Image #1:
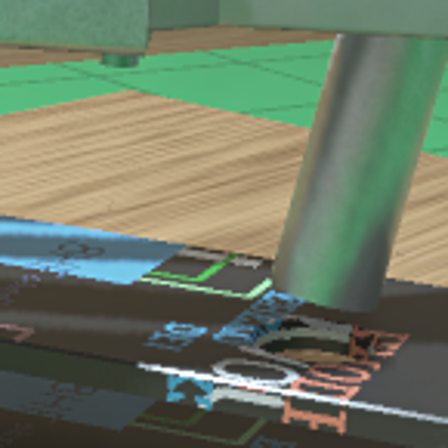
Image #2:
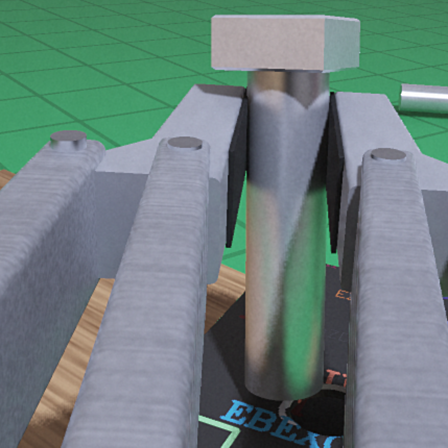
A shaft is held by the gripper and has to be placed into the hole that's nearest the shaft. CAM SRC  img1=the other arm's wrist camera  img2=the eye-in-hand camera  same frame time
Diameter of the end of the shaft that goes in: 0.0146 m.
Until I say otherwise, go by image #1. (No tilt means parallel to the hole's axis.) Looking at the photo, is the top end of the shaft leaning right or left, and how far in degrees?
Right, 11°
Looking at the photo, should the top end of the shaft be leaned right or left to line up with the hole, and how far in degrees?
Left, 11°
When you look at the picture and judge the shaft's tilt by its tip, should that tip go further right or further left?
The tip should go further right.
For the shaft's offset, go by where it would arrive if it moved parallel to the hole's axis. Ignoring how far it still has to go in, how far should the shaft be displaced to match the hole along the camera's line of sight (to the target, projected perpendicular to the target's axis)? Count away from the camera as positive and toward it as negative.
-8.8 mm
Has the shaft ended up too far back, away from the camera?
Yes
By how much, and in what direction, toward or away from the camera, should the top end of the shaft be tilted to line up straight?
3° toward the camera
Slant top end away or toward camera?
toward
